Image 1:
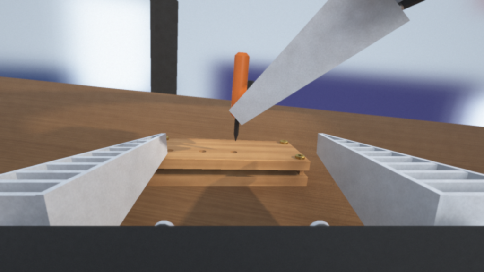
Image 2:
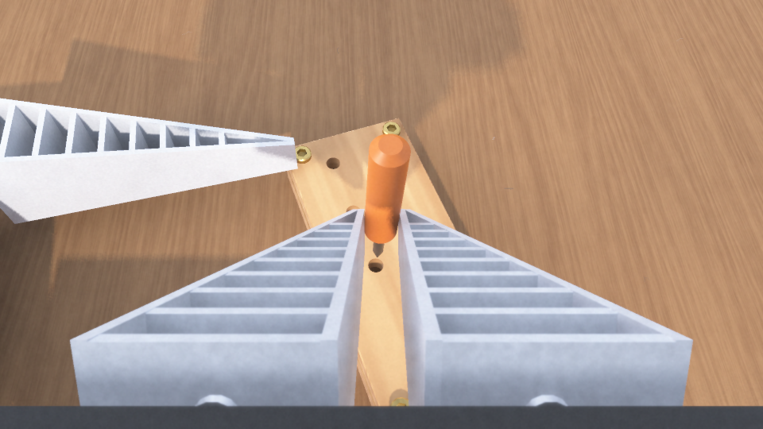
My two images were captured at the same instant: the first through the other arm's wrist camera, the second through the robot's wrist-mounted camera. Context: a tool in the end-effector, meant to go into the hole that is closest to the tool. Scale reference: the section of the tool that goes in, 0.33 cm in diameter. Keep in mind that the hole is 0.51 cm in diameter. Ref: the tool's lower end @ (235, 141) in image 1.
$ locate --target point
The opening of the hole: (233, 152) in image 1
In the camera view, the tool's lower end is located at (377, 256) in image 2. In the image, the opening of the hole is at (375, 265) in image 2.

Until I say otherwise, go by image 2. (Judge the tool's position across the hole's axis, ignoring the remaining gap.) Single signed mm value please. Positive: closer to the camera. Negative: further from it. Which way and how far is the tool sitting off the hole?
0.7
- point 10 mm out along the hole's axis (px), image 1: (234, 138)
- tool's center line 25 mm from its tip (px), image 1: (238, 105)
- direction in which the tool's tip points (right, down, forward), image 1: [-0.08, 0.96, 0.26]
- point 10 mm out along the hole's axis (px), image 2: (377, 252)
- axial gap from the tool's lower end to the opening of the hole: 0.0081 m
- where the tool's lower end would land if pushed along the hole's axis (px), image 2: (375, 267)
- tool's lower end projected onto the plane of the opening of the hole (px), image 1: (234, 152)
